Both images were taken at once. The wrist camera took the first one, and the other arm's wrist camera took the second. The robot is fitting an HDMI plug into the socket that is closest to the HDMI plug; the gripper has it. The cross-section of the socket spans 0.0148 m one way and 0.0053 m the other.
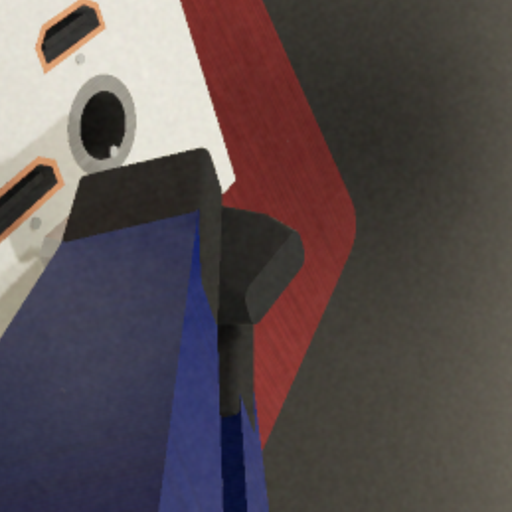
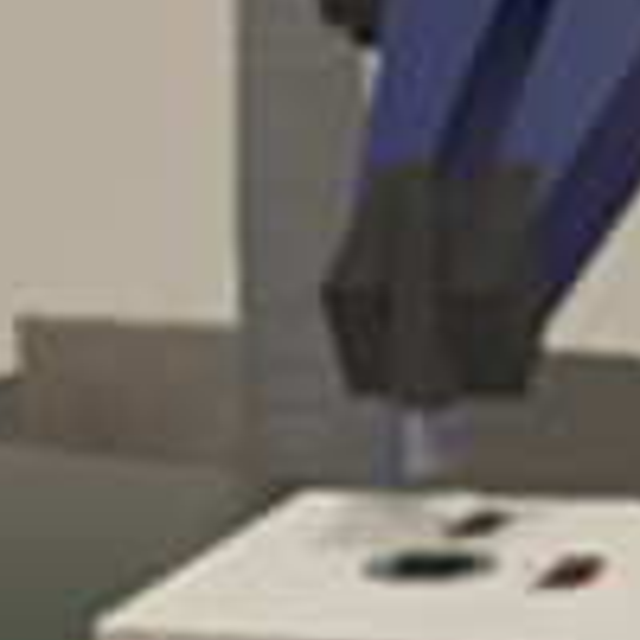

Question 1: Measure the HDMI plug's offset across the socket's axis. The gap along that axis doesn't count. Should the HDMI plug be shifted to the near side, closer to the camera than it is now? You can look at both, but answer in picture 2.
Yes

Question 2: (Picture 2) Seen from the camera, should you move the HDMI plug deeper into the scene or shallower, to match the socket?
Shallower

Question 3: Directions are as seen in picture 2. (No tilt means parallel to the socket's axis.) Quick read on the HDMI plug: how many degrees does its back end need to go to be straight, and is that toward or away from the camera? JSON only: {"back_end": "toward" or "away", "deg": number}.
{"back_end": "toward", "deg": 4}

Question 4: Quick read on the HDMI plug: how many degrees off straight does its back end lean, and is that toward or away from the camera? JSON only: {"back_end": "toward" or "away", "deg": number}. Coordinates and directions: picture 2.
{"back_end": "away", "deg": 4}

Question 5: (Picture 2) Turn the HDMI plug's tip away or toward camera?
away

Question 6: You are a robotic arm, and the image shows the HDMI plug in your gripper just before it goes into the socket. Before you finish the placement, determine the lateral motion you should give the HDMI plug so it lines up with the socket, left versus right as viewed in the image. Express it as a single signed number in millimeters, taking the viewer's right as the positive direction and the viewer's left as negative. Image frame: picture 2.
+5.2 mm

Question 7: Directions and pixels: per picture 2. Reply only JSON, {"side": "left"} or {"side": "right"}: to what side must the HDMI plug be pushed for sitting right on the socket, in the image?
{"side": "right"}

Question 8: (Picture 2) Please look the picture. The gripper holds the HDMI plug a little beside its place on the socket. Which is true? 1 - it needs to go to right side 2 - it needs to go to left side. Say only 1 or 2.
1
